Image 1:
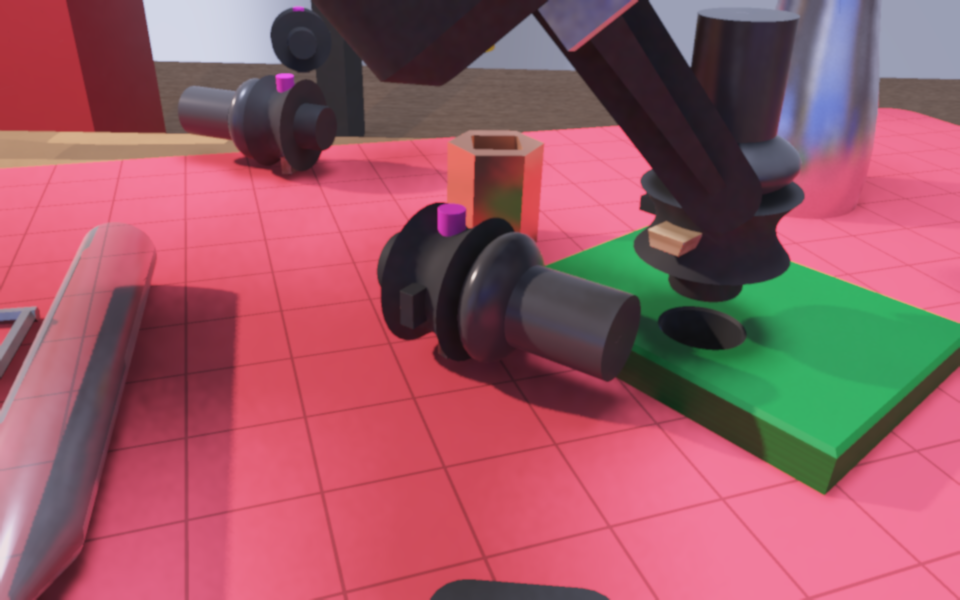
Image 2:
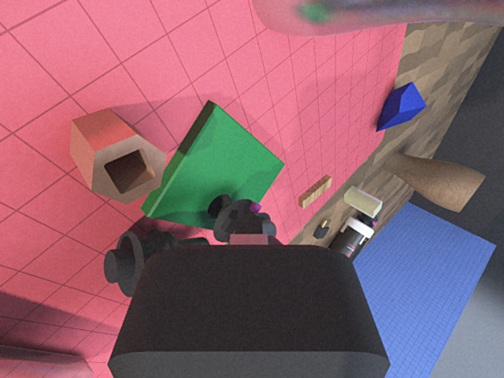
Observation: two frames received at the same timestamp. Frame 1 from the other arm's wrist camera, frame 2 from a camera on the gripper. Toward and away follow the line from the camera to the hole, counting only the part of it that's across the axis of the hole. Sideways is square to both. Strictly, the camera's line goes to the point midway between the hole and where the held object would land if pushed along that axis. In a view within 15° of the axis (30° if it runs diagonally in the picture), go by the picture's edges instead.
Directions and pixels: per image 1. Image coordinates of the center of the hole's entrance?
(701, 327)

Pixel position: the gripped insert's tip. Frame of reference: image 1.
(704, 285)

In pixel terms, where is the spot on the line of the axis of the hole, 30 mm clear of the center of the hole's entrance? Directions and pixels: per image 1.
(728, 193)

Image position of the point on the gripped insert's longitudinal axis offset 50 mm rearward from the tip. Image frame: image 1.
(744, 34)

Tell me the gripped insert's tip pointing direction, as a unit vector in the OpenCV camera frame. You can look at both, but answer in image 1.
[0.00, 0.88, 0.48]

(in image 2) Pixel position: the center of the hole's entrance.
(219, 206)

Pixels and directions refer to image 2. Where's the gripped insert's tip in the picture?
(227, 213)

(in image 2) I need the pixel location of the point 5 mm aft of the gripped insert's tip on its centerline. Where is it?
(232, 218)

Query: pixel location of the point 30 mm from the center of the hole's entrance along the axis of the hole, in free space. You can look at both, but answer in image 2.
(251, 234)

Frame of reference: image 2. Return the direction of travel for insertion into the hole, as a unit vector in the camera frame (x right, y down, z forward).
[-0.65, -0.48, 0.59]

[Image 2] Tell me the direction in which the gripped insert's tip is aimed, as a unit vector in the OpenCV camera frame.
[-0.63, -0.49, 0.60]

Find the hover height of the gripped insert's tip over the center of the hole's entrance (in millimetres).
9 mm

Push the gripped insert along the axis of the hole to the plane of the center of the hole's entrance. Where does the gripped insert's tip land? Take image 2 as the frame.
(218, 205)

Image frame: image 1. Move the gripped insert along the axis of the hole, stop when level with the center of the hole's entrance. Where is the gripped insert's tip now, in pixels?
(697, 323)

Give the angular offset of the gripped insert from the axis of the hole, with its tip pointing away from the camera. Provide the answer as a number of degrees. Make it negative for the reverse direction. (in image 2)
1

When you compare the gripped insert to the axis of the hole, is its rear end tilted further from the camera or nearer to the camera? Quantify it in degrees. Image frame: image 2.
nearer, 1 degree

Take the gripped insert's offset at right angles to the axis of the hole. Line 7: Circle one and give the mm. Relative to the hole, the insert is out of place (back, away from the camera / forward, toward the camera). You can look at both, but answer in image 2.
Forward, toward the camera, 2 mm

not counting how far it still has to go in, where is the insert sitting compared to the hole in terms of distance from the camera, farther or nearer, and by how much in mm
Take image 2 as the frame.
nearer, 2 mm

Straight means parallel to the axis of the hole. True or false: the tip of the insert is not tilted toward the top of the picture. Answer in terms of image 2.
False
